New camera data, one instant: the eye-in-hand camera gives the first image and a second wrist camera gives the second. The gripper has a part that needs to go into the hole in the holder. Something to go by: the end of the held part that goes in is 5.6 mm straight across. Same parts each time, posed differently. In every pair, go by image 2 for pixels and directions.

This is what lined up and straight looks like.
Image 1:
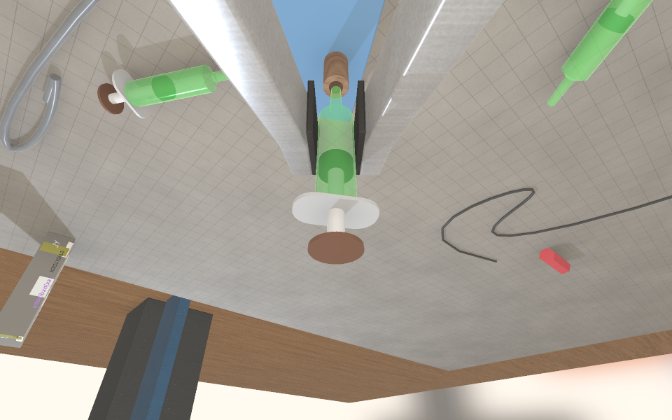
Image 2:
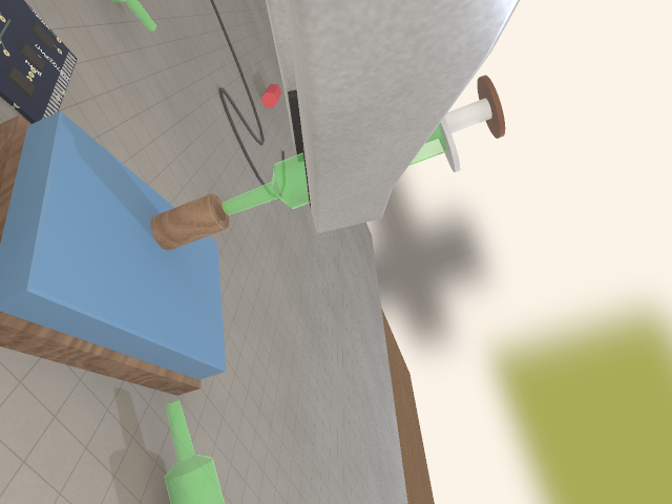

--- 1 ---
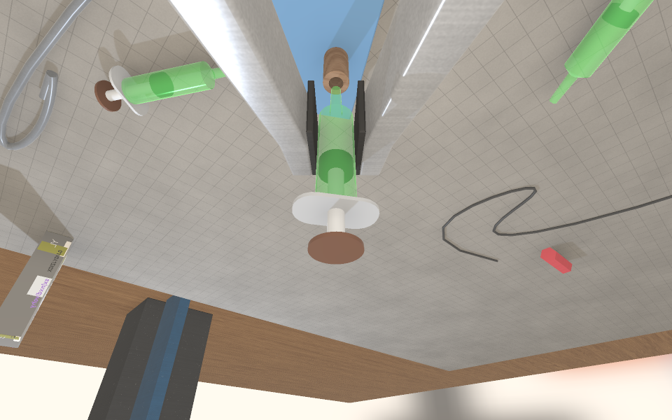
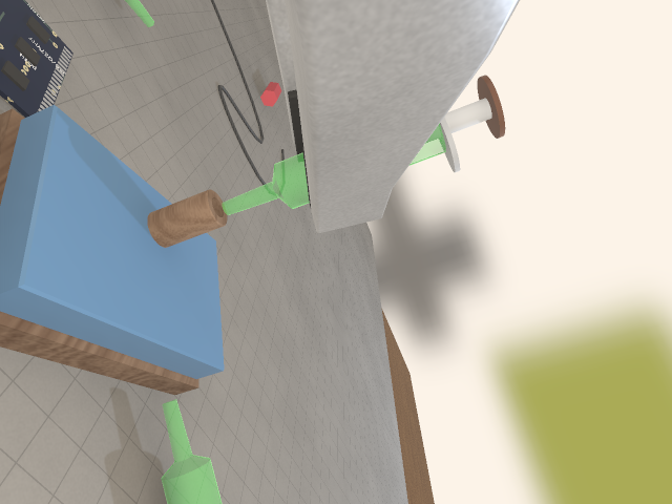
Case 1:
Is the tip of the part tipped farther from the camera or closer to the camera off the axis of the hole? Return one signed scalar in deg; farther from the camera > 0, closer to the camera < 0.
0

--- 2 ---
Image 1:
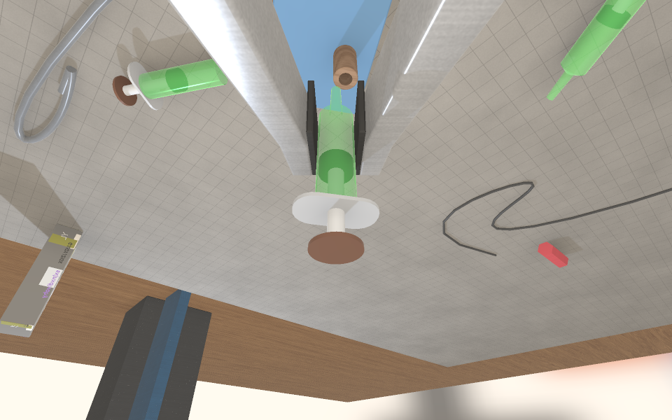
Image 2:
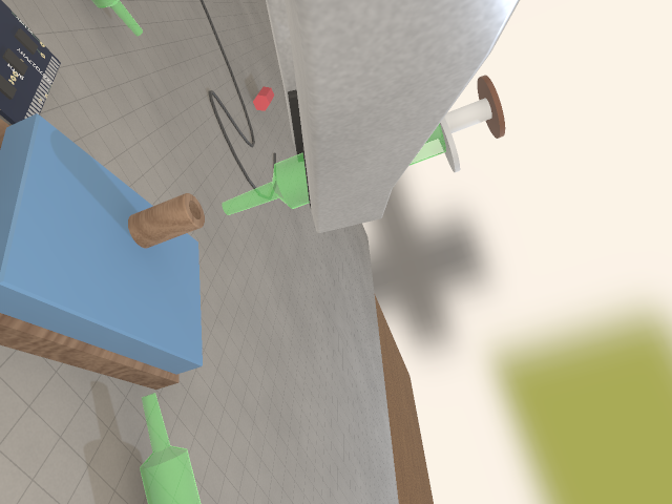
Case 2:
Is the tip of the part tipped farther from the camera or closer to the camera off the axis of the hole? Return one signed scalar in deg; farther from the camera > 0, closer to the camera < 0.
0
